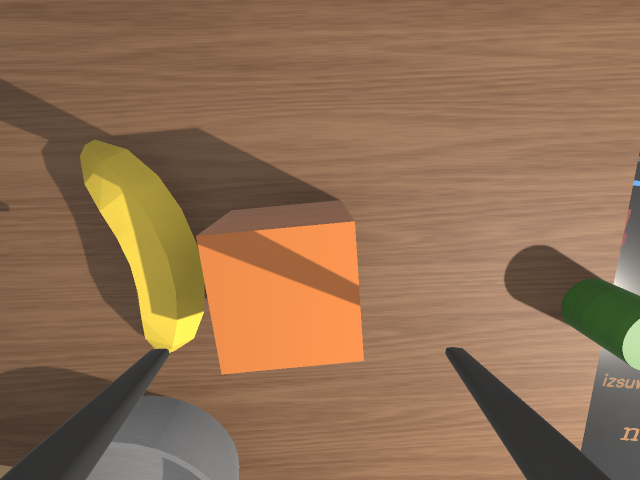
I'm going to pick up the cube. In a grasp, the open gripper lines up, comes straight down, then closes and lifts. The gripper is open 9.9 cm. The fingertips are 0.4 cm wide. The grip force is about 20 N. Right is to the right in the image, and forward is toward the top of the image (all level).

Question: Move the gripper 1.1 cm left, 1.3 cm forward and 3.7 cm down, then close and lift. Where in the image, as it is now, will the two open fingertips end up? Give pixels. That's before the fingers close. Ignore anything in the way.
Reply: [174, 281] and [392, 281]

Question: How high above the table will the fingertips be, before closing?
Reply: 3.7 cm

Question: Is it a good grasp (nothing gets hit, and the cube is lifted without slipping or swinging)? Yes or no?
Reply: Yes

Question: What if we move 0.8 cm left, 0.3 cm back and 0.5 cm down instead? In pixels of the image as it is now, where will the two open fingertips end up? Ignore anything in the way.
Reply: [154, 352] and [419, 351]

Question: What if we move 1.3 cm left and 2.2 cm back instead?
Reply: [141, 405] and [407, 403]

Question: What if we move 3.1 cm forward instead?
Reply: [159, 271] and [453, 271]
